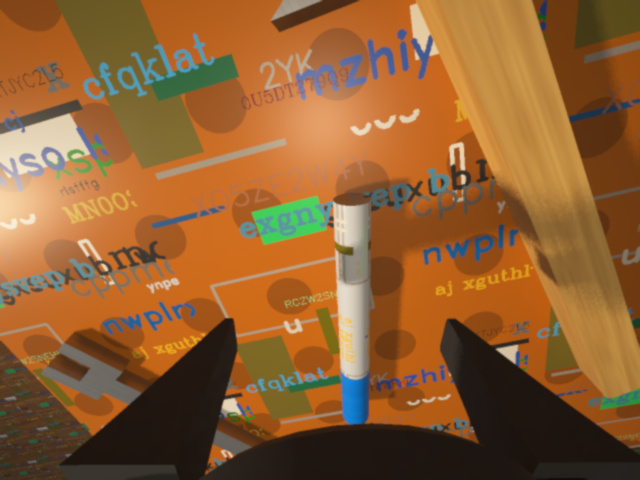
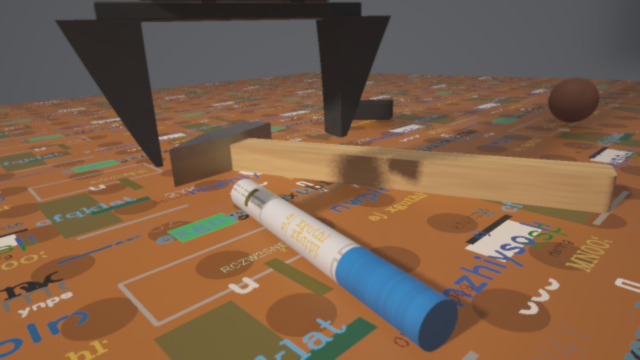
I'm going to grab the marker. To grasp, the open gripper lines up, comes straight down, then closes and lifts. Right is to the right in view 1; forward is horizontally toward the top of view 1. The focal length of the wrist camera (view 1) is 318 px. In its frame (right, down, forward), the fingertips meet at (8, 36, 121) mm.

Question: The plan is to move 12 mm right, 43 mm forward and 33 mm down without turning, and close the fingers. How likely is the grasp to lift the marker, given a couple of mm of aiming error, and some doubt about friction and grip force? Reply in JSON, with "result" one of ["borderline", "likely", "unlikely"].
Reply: {"result": "borderline"}
